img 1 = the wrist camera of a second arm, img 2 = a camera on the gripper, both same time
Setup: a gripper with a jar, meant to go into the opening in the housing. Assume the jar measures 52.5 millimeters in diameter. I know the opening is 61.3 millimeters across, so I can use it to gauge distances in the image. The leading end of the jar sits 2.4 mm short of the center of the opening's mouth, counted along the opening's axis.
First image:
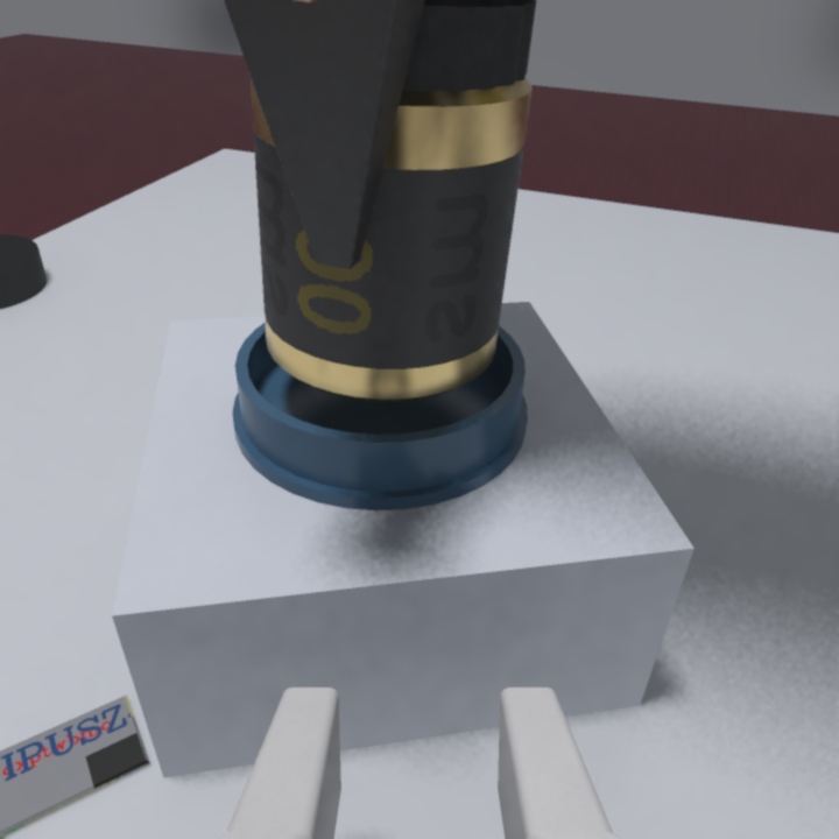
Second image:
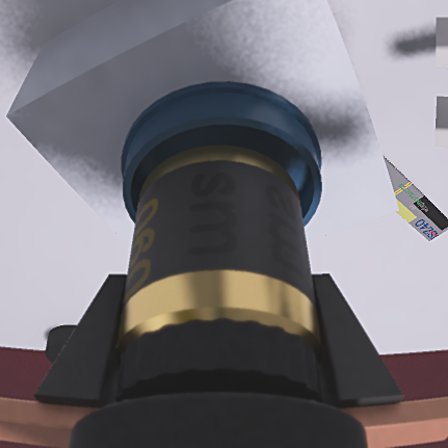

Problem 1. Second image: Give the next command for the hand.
It's lined up and straight, so slide it straight in.
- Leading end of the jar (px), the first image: (381, 344)
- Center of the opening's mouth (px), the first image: (381, 356)
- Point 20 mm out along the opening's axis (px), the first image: (381, 276)
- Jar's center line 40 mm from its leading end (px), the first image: (388, 169)
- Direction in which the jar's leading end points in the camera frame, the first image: [-0.06, 0.82, 0.57]
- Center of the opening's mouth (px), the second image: (222, 198)
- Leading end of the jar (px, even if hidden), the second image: (219, 204)
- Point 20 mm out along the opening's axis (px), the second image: (224, 245)
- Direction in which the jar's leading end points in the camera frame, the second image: [0.02, -0.69, 0.72]
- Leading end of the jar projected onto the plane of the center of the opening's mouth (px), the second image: (219, 199)
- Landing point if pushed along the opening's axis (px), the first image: (381, 353)
